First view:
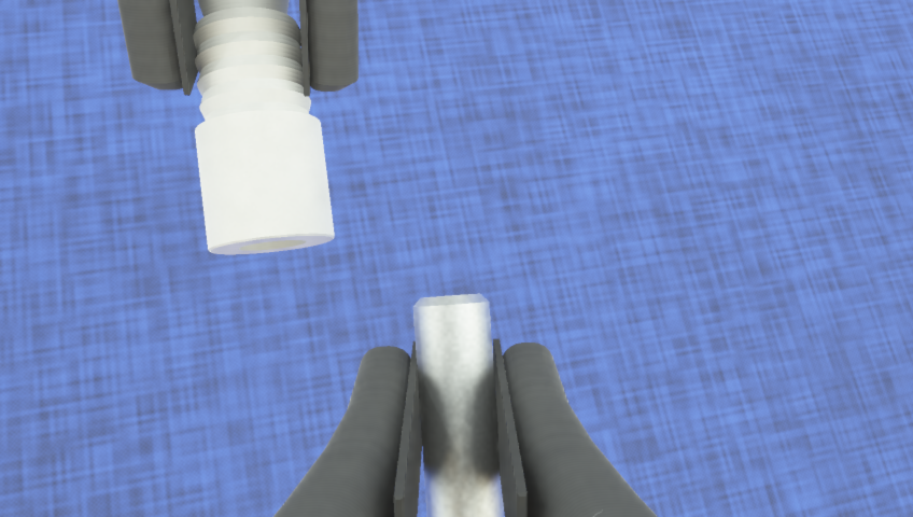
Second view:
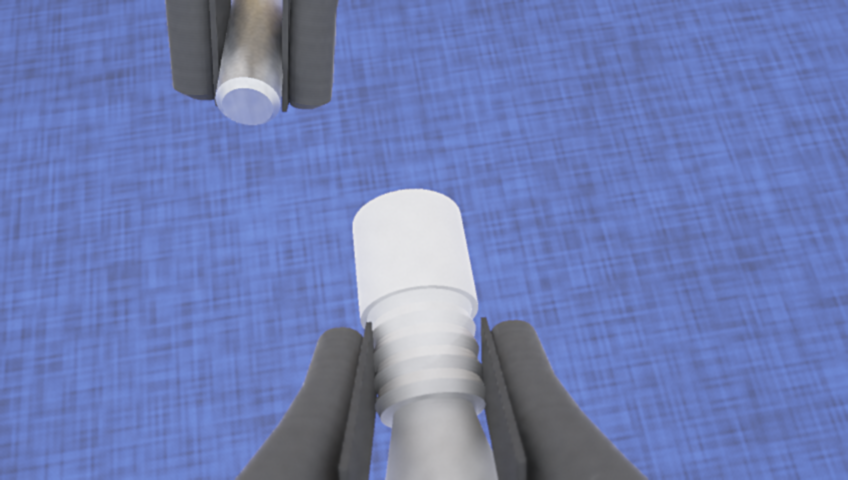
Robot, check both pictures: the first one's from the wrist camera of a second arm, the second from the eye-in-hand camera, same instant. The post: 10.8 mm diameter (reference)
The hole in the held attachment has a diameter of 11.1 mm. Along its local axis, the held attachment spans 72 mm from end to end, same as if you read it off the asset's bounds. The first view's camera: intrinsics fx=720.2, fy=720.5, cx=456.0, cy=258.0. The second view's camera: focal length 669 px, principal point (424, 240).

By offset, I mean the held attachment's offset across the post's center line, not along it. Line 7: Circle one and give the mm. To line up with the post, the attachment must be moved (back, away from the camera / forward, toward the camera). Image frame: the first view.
Forward, toward the camera, 21.2 mm
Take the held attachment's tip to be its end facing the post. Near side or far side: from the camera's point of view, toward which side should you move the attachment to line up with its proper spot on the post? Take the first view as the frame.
Near side
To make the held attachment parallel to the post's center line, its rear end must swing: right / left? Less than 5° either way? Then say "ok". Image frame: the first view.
ok
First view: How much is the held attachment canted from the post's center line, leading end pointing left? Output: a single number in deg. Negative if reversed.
-3
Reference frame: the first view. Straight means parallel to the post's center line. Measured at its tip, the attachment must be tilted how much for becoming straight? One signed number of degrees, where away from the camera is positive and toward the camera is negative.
+2°
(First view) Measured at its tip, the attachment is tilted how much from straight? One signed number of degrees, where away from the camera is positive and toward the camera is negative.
-2°
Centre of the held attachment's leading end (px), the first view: (272, 245)
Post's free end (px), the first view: (450, 295)
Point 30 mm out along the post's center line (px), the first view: (435, 87)
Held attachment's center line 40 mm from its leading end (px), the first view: (245, 13)
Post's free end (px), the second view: (247, 106)
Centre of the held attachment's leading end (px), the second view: (406, 222)
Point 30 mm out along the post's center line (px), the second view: (229, 249)
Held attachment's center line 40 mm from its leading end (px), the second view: (435, 428)
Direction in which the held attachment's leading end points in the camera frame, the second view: [-0.13, -0.82, 0.55]
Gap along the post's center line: 10.3 mm
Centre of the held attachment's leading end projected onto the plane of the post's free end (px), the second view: (404, 181)
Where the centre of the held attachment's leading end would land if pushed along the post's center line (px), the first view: (276, 307)
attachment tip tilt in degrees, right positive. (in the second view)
-4
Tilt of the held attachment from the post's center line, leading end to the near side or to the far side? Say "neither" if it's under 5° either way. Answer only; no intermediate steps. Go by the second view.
neither
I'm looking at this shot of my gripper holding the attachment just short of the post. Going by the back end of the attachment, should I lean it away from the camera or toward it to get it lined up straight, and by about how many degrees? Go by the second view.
Toward the camera, 2°
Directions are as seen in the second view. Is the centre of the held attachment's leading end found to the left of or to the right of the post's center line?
Right
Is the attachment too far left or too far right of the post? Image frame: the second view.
right
